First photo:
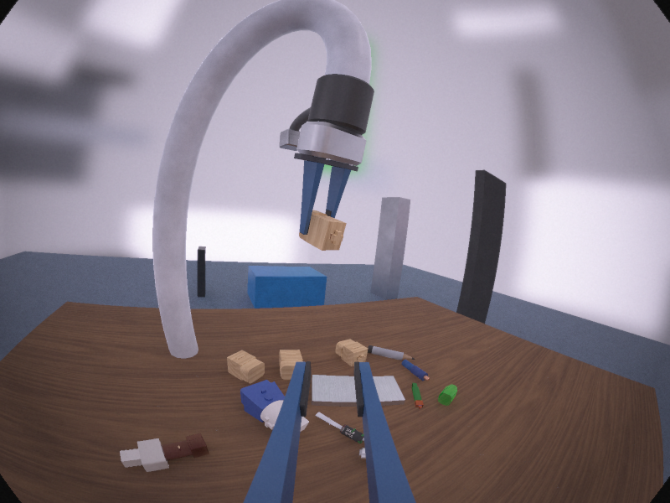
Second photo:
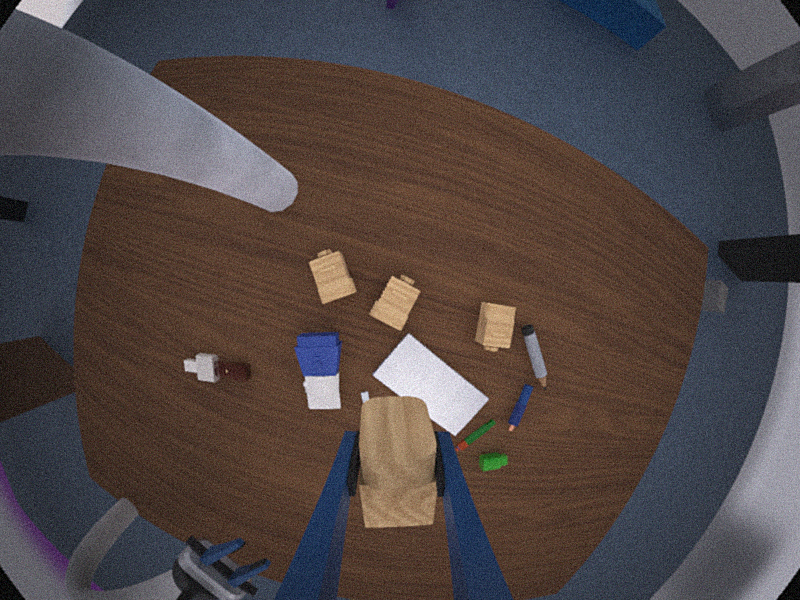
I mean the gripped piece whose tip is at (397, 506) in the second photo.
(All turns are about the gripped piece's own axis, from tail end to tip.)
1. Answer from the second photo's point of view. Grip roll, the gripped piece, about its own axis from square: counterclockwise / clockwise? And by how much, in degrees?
4° counterclockwise

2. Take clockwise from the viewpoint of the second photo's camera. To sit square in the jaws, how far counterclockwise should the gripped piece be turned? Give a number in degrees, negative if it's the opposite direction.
-4

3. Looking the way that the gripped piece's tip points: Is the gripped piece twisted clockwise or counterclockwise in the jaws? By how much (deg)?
4° counterclockwise
